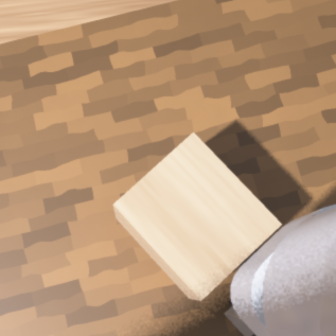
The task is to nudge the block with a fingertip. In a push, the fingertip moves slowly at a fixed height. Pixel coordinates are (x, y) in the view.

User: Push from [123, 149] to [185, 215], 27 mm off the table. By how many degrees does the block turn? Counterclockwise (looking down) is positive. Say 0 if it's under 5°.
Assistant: 0
